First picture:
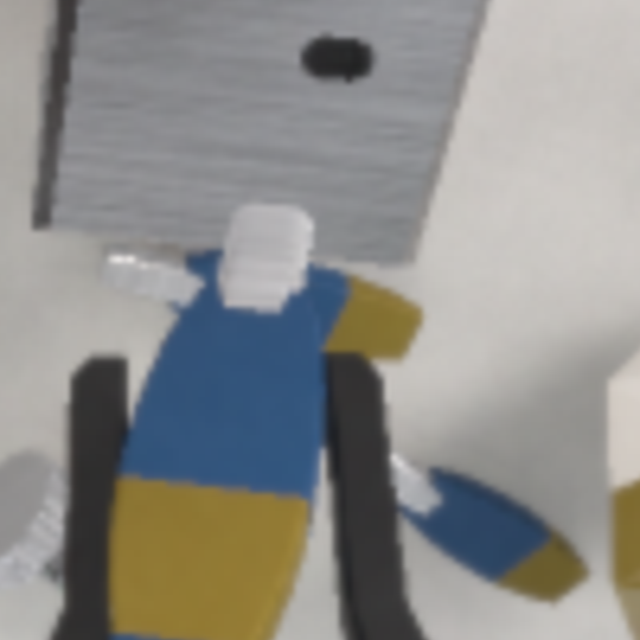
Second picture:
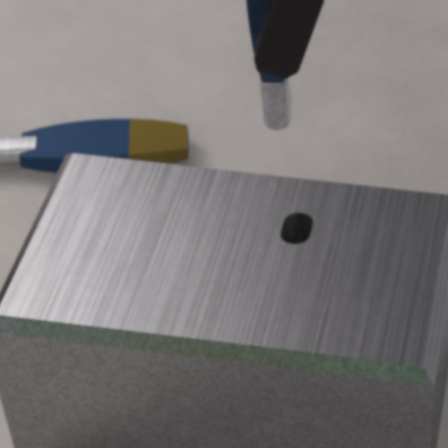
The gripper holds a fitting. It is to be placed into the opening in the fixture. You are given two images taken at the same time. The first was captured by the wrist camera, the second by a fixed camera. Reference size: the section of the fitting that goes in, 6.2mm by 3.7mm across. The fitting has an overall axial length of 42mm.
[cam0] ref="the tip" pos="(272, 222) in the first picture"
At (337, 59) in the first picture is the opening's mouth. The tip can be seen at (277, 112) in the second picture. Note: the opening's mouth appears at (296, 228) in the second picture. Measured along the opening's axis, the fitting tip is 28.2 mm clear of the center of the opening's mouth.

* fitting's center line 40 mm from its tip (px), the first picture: (188, 625)
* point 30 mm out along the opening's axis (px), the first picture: (388, 248)
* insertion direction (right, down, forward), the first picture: [-0.02, -0.56, 0.83]
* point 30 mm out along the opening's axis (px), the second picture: (290, 61)
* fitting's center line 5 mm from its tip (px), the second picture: (275, 87)
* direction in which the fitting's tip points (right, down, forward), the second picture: [-0.02, 0.52, 0.85]
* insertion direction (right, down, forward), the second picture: [-0.02, 0.69, 0.72]
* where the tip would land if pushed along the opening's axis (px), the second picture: (284, 268)
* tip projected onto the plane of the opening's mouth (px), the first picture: (243, 48)
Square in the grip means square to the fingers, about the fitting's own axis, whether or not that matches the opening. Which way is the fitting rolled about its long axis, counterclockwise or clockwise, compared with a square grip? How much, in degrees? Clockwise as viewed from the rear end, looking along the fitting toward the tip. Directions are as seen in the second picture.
0.0°
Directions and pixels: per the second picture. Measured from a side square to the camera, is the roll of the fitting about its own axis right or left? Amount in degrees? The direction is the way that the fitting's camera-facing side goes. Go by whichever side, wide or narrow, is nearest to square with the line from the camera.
left, 4.6°
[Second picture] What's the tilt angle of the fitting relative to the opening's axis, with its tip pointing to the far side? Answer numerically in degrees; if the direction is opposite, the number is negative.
+12.2
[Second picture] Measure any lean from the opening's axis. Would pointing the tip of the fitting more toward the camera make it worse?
No
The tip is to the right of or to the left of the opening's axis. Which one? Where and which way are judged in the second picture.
left
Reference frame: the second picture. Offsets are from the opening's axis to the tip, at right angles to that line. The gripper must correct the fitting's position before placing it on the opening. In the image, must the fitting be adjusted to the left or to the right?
To the right
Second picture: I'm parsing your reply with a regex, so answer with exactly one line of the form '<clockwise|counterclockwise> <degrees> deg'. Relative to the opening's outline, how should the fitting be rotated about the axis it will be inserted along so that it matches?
clockwise 9.4 deg
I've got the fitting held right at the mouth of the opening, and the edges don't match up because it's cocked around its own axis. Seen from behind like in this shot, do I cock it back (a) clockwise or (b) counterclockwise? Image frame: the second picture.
a
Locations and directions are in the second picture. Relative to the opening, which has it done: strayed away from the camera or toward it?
toward
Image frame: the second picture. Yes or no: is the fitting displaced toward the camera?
Yes
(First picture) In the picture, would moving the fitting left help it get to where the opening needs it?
No
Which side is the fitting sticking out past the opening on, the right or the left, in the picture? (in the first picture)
left
